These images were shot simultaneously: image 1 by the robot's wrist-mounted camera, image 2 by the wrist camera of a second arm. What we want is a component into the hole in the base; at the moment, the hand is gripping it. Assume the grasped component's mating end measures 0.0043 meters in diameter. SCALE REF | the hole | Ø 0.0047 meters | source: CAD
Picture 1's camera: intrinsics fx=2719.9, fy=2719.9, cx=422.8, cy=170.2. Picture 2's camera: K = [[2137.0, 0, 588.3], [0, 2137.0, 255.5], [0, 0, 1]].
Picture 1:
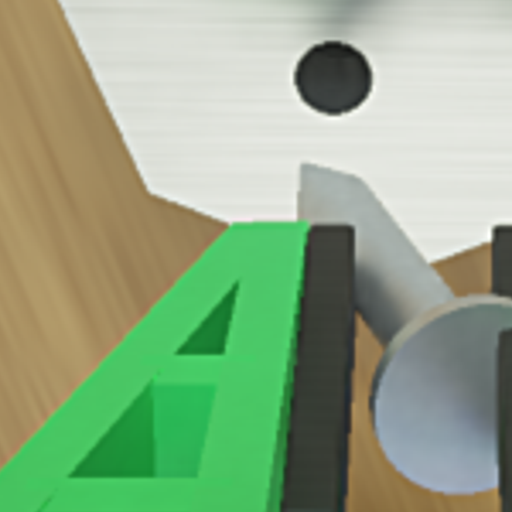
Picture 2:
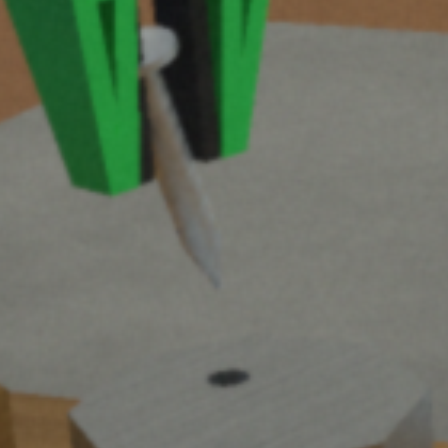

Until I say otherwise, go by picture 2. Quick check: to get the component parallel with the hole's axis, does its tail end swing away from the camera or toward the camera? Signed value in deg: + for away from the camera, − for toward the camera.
12

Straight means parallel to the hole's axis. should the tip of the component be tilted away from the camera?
no

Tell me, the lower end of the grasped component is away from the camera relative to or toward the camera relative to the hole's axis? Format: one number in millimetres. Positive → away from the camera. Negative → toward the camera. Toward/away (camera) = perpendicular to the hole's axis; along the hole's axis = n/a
2

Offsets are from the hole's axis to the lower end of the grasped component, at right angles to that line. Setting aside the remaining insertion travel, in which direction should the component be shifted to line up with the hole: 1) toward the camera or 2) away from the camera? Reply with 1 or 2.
1

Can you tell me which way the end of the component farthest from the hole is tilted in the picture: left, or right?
Left
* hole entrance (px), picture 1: (333, 78)
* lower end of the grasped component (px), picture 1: (304, 167)
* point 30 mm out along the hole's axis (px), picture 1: (314, 289)
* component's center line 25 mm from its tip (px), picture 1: (442, 354)
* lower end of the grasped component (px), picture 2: (219, 287)
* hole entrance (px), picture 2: (228, 378)
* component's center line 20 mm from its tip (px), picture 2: (161, 133)
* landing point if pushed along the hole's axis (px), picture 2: (226, 370)
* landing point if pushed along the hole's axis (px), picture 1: (311, 104)
